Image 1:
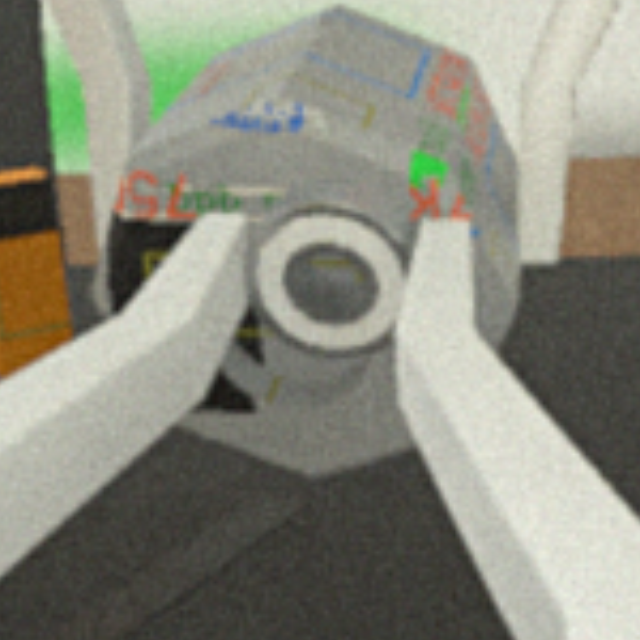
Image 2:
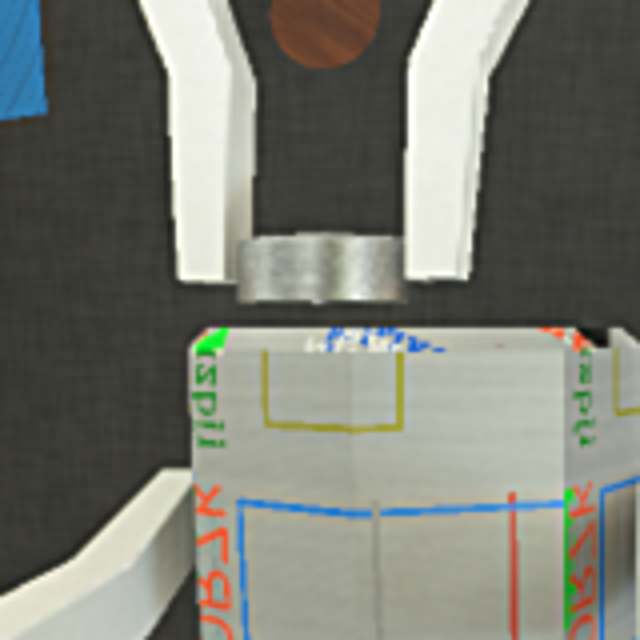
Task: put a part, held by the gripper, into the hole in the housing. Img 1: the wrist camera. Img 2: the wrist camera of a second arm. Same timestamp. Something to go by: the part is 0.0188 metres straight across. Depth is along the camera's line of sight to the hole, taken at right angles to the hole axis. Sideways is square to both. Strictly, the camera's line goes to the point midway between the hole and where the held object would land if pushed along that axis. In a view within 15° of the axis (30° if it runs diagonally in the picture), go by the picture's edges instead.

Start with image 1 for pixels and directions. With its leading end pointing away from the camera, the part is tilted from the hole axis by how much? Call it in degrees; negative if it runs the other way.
0
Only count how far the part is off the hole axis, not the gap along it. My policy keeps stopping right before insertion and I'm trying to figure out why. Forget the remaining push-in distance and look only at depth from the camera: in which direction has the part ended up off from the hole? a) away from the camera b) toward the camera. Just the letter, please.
b
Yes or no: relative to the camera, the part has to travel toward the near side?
No
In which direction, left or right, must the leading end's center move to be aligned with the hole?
left
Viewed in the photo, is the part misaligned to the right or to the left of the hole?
Right
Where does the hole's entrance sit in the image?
(287, 338)
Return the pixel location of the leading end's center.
(340, 257)
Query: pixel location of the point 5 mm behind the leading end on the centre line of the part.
(332, 279)
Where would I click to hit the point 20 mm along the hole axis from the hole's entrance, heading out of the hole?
(249, 438)
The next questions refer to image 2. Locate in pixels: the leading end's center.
(327, 302)
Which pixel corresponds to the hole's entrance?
(419, 327)
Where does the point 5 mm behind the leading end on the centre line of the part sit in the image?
(327, 254)
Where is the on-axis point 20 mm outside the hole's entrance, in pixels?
(420, 152)
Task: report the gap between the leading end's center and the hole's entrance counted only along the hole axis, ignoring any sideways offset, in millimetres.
2.7 mm
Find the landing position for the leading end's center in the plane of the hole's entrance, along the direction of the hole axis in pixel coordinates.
(327, 328)
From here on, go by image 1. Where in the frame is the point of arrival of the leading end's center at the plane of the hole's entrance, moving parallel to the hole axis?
(344, 246)
